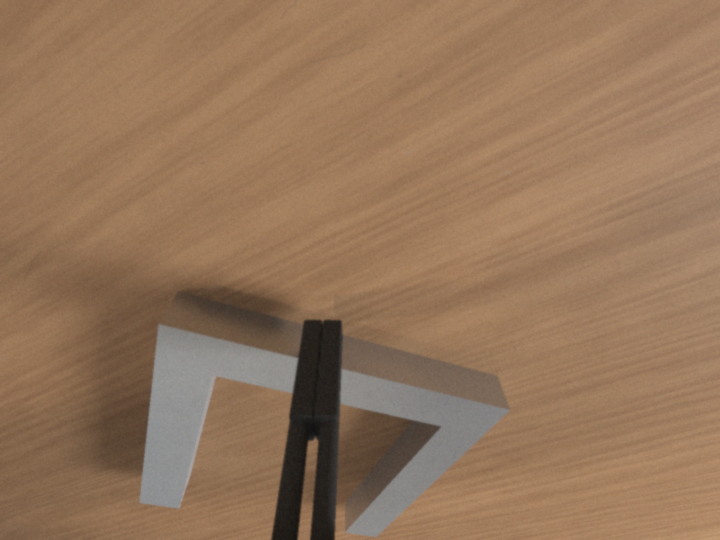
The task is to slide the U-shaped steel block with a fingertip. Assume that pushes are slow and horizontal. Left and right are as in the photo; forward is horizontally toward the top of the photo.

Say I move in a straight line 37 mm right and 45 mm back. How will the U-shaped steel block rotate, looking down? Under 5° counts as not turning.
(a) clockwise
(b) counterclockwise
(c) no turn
a

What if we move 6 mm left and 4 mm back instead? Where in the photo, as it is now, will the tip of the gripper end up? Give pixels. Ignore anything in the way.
(306, 339)
